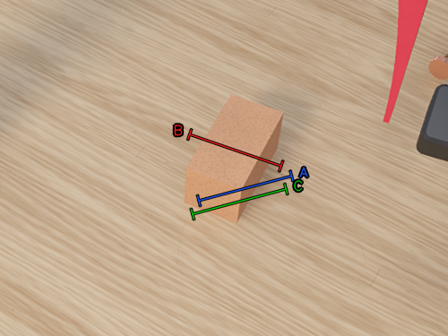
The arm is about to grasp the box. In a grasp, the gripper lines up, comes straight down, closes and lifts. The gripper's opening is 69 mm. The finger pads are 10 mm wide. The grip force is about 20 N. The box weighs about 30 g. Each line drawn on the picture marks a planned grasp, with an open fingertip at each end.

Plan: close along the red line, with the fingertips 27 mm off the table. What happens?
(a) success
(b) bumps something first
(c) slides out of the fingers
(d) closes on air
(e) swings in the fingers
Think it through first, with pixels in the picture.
Open fingertips: (189, 134) and (281, 166)
Way in: clear.
The fingers overlap it by 11 mm from their tips.
Width at the pads: 40 mm
Once gripped, the pads press on it head-on.
Weight: about 30 g
Center of mass: (233, 157), 1 mm horizontally from the middle of where it's gripped
The pads can hold that.
Answer: a
